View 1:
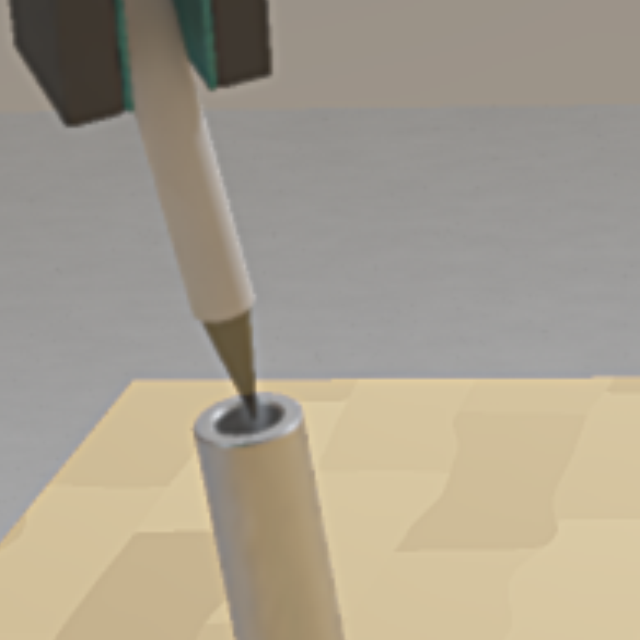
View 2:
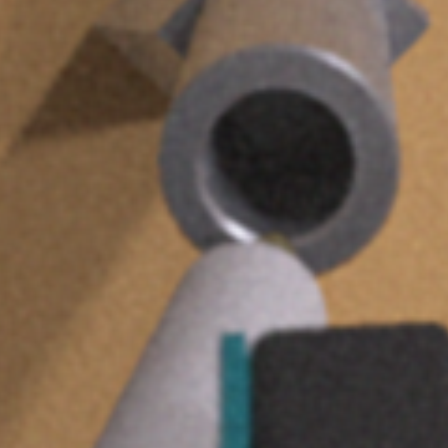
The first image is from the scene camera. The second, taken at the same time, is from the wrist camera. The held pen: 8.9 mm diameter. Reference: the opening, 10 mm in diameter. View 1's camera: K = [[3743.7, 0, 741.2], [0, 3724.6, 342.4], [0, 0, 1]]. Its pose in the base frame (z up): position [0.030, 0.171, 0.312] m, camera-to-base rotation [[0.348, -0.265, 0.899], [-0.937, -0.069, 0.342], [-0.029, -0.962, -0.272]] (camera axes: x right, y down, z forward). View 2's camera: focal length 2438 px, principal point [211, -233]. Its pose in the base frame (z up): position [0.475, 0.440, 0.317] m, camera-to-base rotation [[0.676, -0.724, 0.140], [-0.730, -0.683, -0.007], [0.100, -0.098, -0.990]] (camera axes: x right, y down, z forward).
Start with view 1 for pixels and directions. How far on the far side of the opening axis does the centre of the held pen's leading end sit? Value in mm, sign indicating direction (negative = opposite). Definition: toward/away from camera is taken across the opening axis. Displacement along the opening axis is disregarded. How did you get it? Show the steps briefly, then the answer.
View 1: leading end at [255, 418], opening at [247, 417]
View 2: leading end at [280, 235], opening at [278, 165]
Let g be the gap along the axis, d the offset away from view 1's camera, and s the offset to the right in view 1
s ≈ 1.0 mm
In view 1 it looks -0.3 mm out along the axis: 0.89 g + 0.46 d = -0.3
In view 2 it looks 4.4 mm out along the axis: 0.23 g - 0.97 d + 0.1 s = 4.4
Solving: g = 1.7 mm, d = -4.0 mm
Answer: -4.0
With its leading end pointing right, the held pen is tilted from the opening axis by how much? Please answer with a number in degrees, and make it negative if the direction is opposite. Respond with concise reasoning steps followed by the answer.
Leading end at [255, 418]
50 mm back along its center line: [166, 105]
If it were straight, that would be at [193, 97]
The difference has a component of 28.2 px left
At about 7.49 px/mm, that's 28.2 / 7.49 = 3.8 mm
Its back end leans asin(3.8 / 50) = 4° that way, so its leading end points right
Answer: 4
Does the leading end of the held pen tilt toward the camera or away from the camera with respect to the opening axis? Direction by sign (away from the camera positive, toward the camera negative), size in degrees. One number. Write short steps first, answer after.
If it were straight, the held pen would be seen about 62° from end-on
It's seen about 62° from end-on
Its back end leans 62 - 62 = 0°
Answer: 0
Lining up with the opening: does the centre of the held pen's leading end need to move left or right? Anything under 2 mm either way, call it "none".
none
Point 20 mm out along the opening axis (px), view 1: [223, 293]
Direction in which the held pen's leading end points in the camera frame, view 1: [0.17, 0.86, 0.49]
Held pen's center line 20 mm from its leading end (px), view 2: [245, 326]
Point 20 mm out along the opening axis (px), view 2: [270, 245]
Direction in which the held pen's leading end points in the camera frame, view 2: [0.13, -0.06, 0.99]
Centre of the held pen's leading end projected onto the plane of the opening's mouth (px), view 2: [281, 228]
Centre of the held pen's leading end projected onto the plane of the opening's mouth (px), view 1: [257, 429]
